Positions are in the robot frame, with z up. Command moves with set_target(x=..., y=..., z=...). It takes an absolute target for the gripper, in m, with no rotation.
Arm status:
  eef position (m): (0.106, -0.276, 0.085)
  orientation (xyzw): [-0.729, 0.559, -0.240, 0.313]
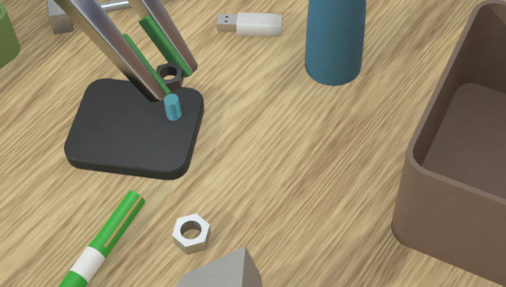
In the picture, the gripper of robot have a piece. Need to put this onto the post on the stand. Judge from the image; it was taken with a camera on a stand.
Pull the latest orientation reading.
[-0.729, 0.559, -0.240, 0.313]
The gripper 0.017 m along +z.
set_target(x=0.106, y=-0.276, z=0.102)
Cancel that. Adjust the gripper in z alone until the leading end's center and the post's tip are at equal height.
set_target(x=0.106, y=-0.276, z=0.069)
